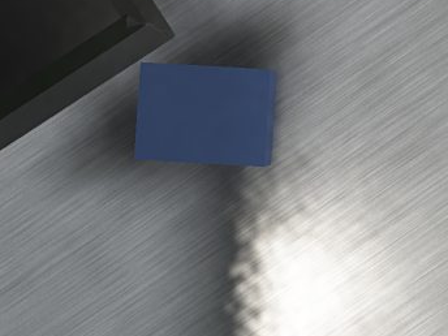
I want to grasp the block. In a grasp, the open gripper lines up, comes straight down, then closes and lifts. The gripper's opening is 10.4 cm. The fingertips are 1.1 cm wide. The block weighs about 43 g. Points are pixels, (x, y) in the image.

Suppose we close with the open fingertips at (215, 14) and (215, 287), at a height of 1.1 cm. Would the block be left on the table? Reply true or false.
false
